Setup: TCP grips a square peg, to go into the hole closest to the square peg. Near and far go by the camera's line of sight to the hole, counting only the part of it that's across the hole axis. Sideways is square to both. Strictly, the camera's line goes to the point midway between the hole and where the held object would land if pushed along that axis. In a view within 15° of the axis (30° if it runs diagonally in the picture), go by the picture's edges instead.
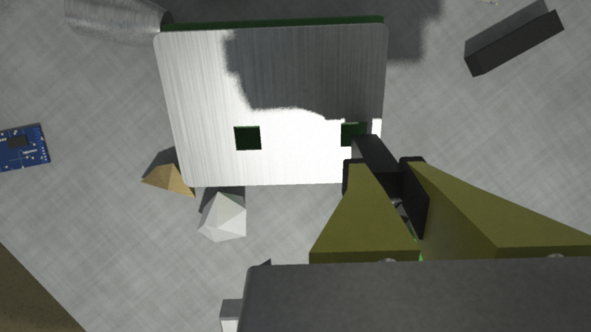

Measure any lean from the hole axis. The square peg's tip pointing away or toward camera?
away
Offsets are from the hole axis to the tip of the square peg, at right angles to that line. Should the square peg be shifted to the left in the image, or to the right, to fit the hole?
It should be shifted to the left.
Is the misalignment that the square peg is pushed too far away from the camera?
Yes
